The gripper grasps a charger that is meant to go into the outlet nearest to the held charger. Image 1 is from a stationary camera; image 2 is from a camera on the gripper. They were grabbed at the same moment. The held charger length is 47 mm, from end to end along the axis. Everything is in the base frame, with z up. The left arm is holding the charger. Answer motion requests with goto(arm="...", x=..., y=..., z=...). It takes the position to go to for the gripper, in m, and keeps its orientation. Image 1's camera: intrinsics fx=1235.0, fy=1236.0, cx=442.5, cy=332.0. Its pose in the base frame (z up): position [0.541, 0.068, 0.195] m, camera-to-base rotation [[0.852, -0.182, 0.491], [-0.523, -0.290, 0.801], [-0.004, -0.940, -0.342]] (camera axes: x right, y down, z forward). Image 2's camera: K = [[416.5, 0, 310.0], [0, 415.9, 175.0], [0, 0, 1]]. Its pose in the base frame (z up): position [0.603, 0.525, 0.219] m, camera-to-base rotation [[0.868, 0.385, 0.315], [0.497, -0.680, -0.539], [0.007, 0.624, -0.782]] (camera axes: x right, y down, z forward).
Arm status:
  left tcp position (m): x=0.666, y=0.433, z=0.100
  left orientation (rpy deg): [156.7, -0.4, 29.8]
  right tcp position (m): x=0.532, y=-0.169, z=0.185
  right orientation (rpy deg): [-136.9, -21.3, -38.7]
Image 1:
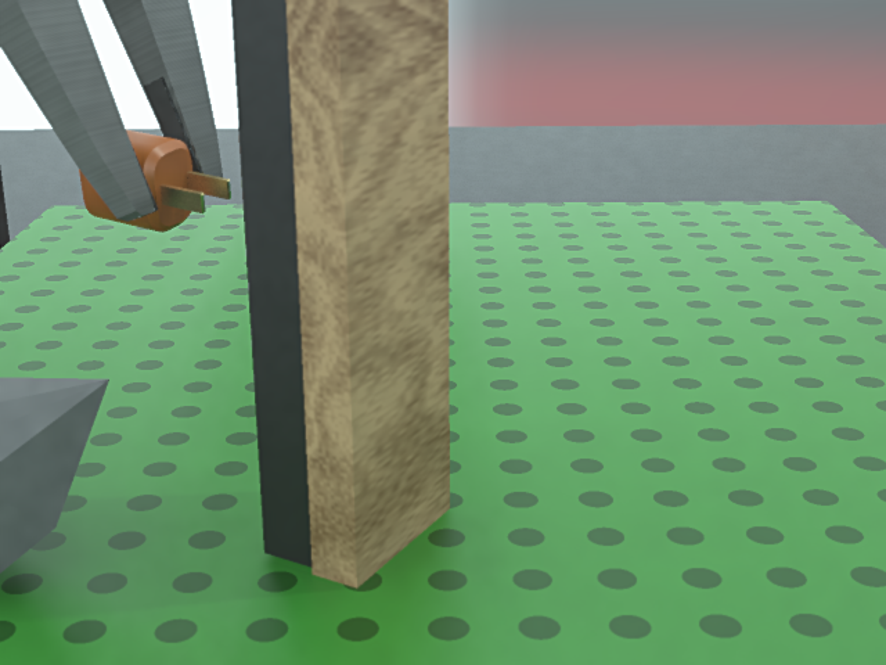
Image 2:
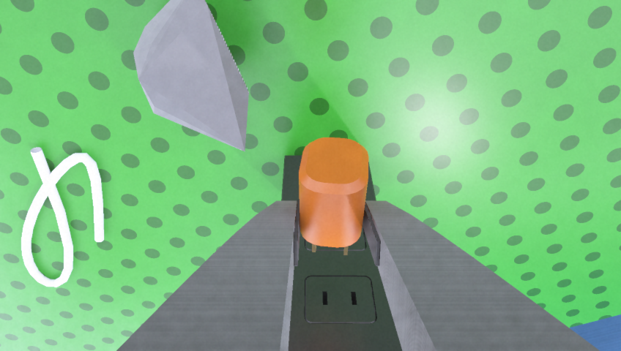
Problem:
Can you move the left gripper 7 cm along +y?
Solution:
goto(arm="left", x=0.666, y=0.503, z=0.100)
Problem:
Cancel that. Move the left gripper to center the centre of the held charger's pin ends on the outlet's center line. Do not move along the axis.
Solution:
goto(arm="left", x=0.670, y=0.435, z=0.104)
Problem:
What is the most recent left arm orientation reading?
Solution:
[156.7, -0.4, 29.8]
